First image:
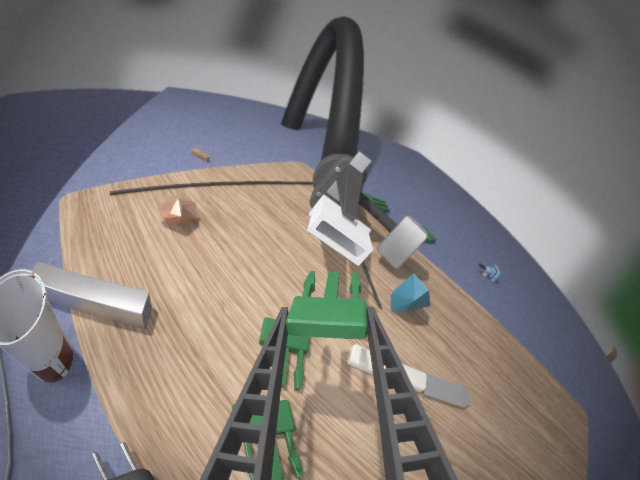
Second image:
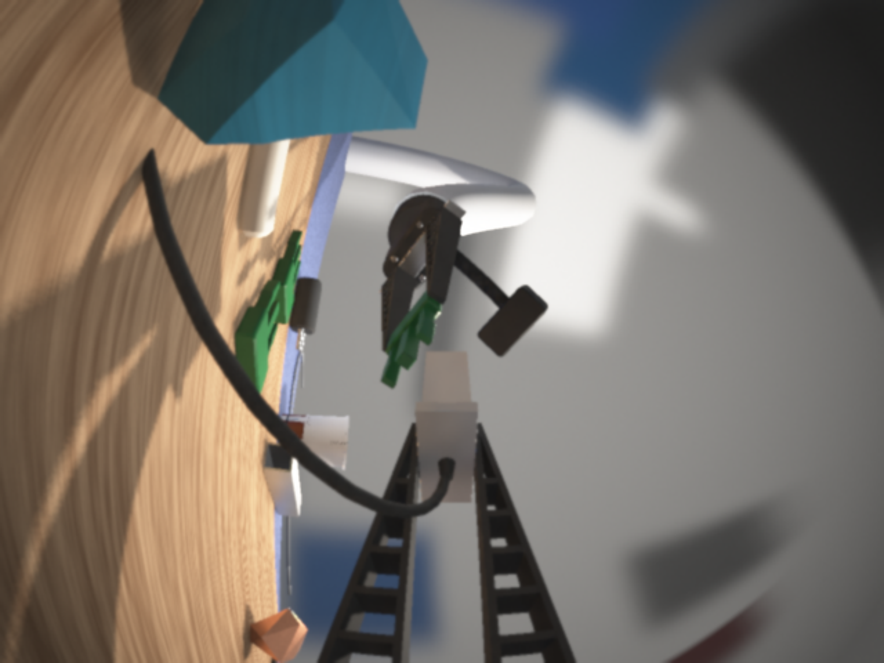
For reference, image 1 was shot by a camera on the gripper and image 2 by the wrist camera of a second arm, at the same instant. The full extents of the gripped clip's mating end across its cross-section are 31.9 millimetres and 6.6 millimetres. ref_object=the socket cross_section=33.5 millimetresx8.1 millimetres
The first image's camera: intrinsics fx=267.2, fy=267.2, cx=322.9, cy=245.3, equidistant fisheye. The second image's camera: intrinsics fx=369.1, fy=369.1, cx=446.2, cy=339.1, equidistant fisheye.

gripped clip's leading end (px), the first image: (333, 276)
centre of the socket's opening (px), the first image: (340, 240)
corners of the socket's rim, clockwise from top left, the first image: (322, 219), (366, 250), (357, 259), (314, 229)
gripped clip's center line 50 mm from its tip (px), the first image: (325, 330)
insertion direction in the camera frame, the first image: [0.04, -0.42, 0.90]
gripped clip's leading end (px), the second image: (405, 361)
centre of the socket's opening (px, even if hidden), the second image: (446, 396)
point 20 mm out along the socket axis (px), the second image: (446, 367)
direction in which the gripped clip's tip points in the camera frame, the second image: [-0.01, 0.41, -0.91]
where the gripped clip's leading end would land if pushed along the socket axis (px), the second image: (402, 380)
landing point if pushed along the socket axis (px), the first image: (334, 265)
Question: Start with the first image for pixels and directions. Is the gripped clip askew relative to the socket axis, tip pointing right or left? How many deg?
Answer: right, 3°
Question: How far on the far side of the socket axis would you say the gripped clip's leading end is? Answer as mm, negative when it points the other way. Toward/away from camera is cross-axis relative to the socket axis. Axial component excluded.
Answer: 17.7
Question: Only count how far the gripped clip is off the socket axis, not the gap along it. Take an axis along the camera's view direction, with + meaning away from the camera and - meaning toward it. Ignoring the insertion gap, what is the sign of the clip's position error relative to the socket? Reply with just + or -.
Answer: +
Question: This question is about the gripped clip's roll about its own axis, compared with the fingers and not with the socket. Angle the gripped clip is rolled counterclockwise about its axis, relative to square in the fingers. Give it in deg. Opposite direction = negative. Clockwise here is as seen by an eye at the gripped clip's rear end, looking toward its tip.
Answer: 0
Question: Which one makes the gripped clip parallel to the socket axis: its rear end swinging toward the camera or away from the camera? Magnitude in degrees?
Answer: away, 3°
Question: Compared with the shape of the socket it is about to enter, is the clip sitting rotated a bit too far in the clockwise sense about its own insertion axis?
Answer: No
